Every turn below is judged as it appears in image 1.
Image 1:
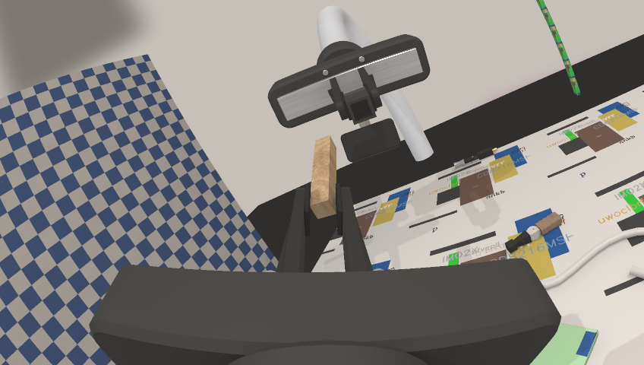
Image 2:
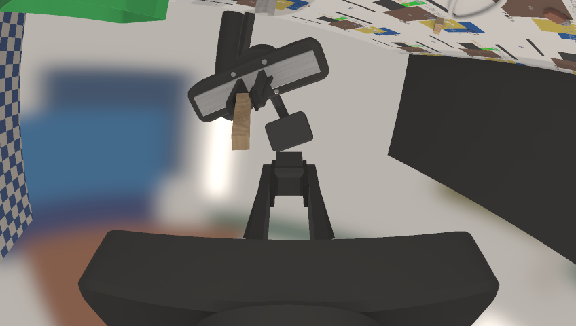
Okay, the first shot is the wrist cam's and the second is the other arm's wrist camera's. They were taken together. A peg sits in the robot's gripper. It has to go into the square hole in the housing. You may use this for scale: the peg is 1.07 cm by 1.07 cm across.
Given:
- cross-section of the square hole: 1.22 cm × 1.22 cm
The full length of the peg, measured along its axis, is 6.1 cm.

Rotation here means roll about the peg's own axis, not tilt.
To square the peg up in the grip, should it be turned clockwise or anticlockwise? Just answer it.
clockwise
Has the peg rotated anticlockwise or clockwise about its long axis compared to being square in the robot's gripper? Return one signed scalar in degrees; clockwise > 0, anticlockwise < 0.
-23
